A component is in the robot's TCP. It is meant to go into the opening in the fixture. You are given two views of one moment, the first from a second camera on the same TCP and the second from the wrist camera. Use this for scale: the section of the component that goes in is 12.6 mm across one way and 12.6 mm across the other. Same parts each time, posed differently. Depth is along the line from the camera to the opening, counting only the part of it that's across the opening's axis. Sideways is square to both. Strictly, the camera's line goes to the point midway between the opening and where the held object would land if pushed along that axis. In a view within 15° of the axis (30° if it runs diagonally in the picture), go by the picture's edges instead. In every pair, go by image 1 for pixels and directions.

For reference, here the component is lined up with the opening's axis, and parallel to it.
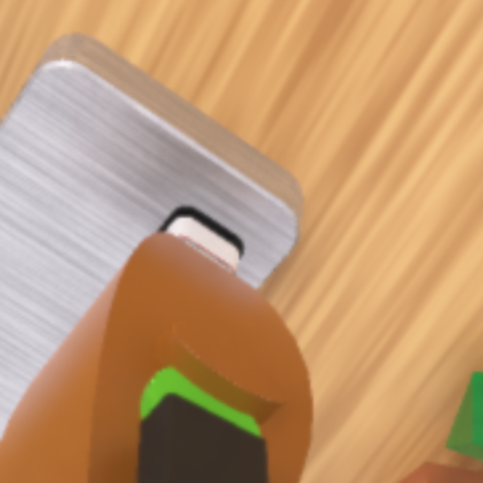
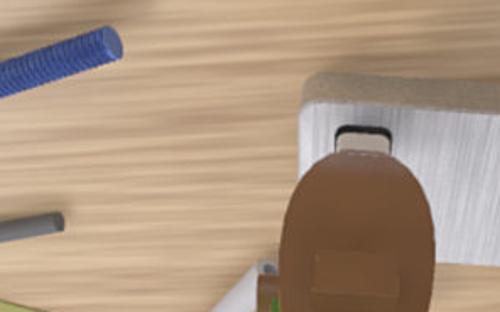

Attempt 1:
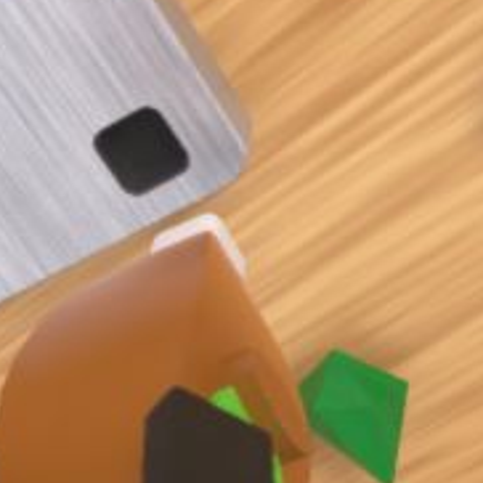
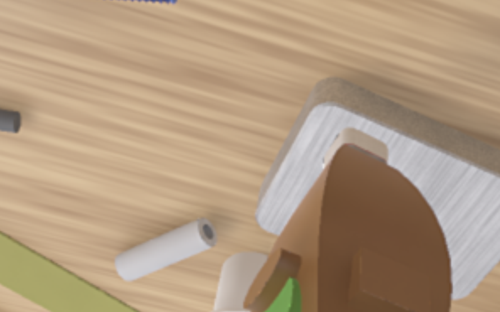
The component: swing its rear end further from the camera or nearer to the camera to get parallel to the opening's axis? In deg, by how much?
0°

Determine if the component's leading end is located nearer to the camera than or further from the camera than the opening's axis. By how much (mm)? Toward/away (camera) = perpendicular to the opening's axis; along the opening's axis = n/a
6 mm further

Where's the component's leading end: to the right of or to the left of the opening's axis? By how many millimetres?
14 mm right

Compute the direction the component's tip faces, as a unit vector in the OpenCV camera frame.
[0.15, -0.58, 0.80]

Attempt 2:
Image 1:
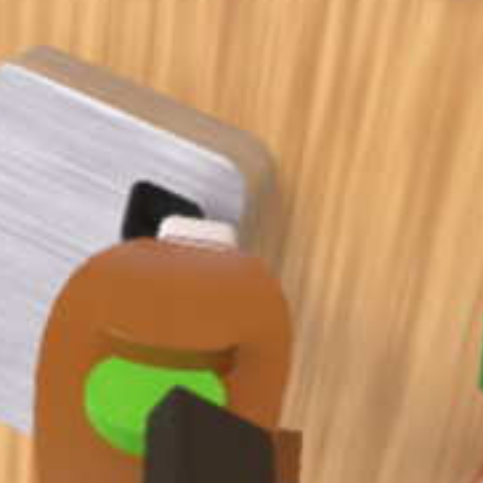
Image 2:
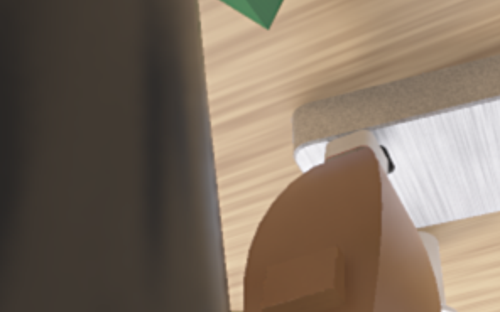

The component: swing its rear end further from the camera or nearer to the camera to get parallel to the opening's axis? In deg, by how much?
9° further

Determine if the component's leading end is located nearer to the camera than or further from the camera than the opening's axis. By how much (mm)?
3 mm nearer

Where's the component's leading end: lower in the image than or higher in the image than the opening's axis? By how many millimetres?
7 mm lower

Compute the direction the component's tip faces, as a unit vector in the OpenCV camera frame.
[0.14, -0.58, 0.80]

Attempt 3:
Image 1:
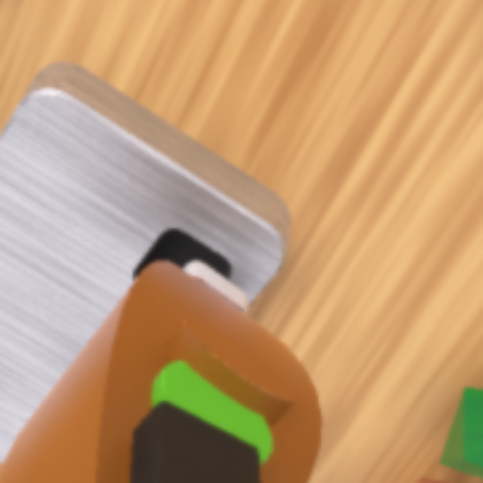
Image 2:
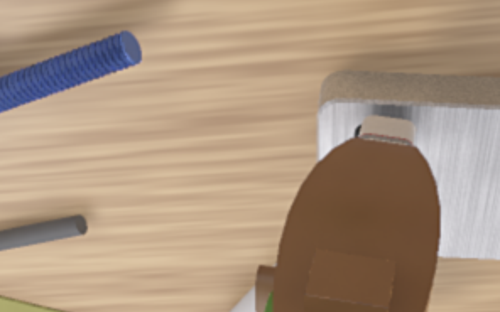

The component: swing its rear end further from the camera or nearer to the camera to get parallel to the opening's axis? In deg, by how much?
8° further

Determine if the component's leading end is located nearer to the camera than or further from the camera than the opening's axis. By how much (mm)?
3 mm further

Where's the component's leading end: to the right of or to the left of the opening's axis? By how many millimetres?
5 mm right

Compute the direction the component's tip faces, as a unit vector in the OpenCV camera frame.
[0.15, -0.46, 0.88]
